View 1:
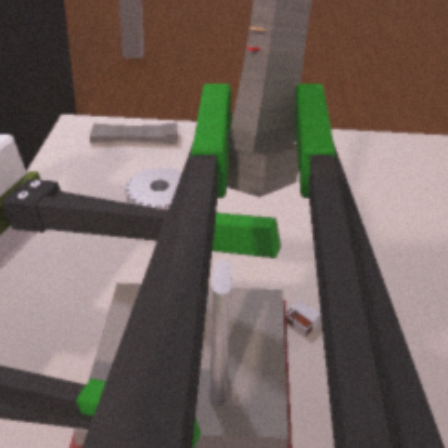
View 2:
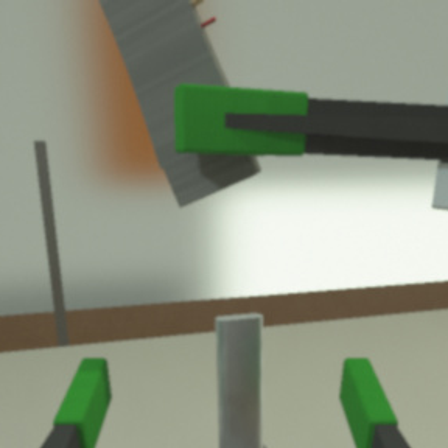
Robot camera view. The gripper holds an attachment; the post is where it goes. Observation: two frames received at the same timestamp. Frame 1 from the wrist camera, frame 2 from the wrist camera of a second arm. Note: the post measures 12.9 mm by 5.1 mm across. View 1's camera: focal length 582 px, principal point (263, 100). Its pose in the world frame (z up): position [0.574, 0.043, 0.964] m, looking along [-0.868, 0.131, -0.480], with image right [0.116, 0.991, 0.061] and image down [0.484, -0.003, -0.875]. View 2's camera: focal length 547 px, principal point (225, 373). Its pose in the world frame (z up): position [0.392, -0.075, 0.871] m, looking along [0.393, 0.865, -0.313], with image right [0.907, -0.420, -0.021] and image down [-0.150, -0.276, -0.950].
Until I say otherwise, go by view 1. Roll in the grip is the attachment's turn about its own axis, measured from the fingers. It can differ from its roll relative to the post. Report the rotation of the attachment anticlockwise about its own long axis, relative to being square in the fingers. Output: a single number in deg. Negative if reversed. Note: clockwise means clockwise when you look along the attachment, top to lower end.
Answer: -29
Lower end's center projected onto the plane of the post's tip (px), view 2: (224, 311)
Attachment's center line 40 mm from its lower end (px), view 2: (155, 23)
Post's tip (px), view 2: (239, 316)
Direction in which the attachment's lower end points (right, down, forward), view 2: [0.38, 0.87, 0.32]
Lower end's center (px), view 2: (221, 189)
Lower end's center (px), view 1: (257, 183)
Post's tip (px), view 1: (222, 276)
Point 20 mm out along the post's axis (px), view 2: (238, 239)
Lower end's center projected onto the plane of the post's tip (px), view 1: (251, 273)
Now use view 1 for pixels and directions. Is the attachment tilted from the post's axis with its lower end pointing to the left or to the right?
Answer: Left
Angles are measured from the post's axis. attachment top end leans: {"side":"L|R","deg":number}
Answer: {"side":"R","deg":5}
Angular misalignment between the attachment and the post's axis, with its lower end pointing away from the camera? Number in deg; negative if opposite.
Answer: -21
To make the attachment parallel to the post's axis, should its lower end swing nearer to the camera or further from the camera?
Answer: Further
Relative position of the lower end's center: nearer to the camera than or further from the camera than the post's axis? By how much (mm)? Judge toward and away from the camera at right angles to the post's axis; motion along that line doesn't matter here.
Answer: Further, 1.5 mm
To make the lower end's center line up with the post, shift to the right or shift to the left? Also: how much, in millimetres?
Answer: Left, 8.1 mm
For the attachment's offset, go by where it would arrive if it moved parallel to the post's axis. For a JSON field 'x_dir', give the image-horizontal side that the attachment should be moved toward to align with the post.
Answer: left
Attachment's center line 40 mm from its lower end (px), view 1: (279, 30)
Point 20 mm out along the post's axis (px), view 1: (224, 221)
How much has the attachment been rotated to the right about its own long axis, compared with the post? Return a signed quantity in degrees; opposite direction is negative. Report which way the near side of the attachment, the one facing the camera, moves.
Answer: -31
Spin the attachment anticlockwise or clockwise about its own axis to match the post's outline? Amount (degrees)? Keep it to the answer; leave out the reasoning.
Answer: Anticlockwise, 31 degrees
